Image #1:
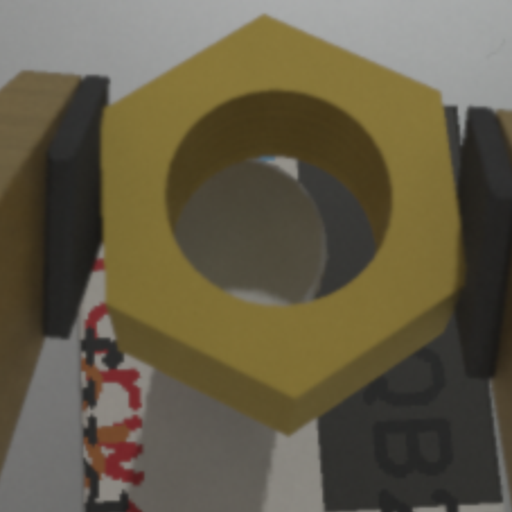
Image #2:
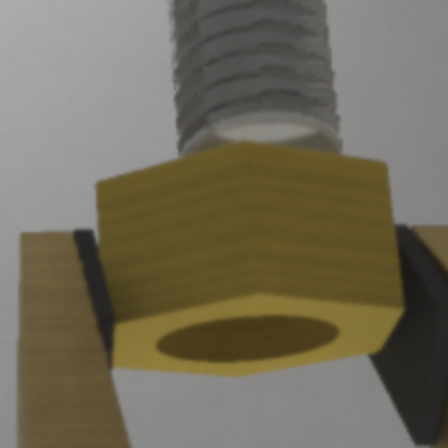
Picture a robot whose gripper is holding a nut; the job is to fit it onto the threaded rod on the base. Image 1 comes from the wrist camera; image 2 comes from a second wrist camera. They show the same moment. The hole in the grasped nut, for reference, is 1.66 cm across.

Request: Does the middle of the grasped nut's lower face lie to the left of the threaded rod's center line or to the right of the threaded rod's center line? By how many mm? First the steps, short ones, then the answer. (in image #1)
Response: Leading end at [273, 252], threaded rod at [236, 243]
Gap along the axis ≈ 4.7 mm
Pushed straight on, it lands at [271, 262]
Its miss has a component of 34.6 px to the right
Scale that way ≈ 11.81 px/mm
Offset = 34.6 / 11.81 = 2.9 mm
Answer: Right, 2.9 mm

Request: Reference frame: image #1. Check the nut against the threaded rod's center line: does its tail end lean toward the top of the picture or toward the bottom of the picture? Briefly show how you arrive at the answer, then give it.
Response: Leading end at [273, 252]
10 mm back along its center line: [277, 210]
If it were straight, that would be at [279, 228]
The difference has a component of 17.8 px toward the top of the picture
At about 13.22 px/mm, that's 17.8 / 13.22 = 1.3 mm
Its tail end leans asin(1.3 / 10) = 7° that way, so its leading end points toward the bottom of the picture
Answer: Up

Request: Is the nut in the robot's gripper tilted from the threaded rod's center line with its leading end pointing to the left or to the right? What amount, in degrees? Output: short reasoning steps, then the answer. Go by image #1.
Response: Leading end at [273, 252]
10 mm back along its center line: [277, 210]
If it were straight, that would be at [279, 228]
The difference has a component of 2.2 px to the left
At about 13.35 px/mm, that's 2.2 / 13.35 = 0.2 mm
Its tail end leans asin(0.2 / 10) = 1° that way, so its leading end points to the right
Answer: Right, 1°

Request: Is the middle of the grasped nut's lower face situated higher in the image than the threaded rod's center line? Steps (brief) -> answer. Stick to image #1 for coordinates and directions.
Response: Leading end at [273, 252], threaded rod at [236, 243]
Gap along the axis ≈ 4.7 mm
Pushed straight on, it lands at [271, 262]
Its miss has a component of 19.4 px toward the bottom of the picture
Scale that way ≈ 11.79 px/mm
Offset = 19.4 / 11.79 = 1.6 mm
Answer: No

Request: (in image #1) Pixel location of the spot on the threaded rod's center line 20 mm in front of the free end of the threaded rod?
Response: [242, 190]

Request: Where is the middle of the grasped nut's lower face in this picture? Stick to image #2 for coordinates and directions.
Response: [235, 199]

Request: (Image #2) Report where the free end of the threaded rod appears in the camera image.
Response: [260, 163]

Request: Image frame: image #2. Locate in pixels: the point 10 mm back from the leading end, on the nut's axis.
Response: [243, 302]

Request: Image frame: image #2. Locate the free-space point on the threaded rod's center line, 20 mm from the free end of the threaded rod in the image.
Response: [278, 357]

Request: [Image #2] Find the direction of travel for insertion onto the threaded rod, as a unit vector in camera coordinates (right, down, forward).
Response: [-0.01, -0.92, 0.40]

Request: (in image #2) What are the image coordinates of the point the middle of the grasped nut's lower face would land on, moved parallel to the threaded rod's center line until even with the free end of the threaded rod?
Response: [231, 155]

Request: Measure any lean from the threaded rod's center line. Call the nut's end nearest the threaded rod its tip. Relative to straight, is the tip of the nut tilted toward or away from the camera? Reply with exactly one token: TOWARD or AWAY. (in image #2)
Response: TOWARD
